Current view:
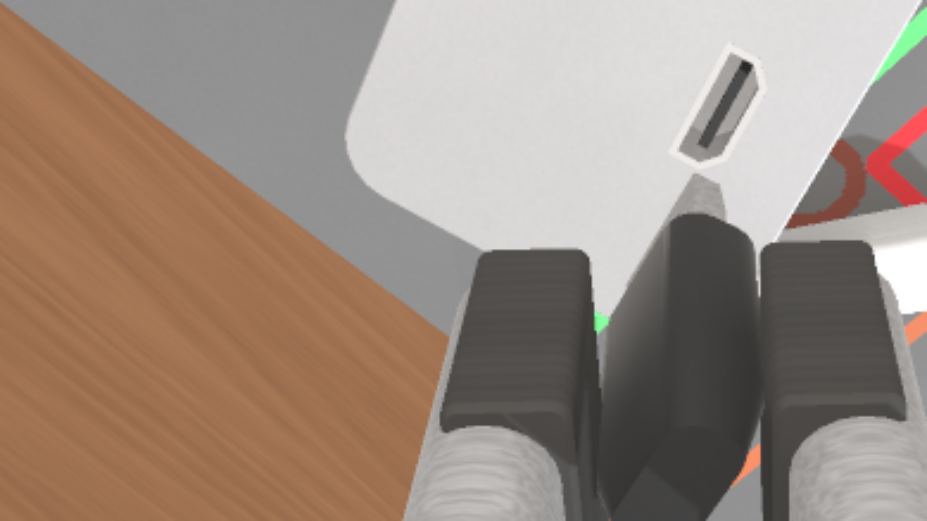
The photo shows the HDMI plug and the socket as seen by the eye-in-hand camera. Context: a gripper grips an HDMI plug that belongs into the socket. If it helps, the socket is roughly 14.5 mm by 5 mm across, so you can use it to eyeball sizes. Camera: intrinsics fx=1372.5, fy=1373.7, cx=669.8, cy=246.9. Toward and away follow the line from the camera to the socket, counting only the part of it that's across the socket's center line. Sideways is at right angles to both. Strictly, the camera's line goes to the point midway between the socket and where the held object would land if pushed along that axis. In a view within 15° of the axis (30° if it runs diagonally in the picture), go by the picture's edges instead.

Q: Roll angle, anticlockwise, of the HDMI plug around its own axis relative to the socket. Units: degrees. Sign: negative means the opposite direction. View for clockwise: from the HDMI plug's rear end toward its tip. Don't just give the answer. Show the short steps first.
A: Across its tip, its midline runs from [659, 228] to [700, 247]
Matched to the socket, that would run from [658, 229] to [701, 246]
So it's rolled about 2° clockwise
Answer: -2
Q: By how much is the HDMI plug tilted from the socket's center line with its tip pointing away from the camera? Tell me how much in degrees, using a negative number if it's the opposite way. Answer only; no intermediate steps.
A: -2
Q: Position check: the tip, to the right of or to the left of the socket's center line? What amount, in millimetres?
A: Right, 1.6 mm
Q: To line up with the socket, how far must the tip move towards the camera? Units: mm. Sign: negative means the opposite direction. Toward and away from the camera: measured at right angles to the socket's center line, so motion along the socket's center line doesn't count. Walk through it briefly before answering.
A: Tip at [680, 237], socket at [721, 112]
Gap along the axis ≈ 39.4 mm
Pushed straight in, it lands at [740, 103]
Its miss has a component of 16.1 px nearer to the camera
Scale that way ≈ 7.74 px/mm
Offset = 16.1 / 7.74 = 2.1 mm
Answer: -2.1
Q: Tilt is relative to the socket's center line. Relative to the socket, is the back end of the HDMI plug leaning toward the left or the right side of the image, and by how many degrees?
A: Toward the right side, 12 degrees
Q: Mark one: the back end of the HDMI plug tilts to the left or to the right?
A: right
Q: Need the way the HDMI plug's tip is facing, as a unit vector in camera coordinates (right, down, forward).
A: [0.01, -0.52, 0.85]
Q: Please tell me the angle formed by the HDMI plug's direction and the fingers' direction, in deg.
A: 0°
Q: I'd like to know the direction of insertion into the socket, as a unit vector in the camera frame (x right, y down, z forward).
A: [0.19, -0.42, 0.89]
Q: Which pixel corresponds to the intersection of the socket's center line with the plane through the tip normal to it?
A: [656, 248]
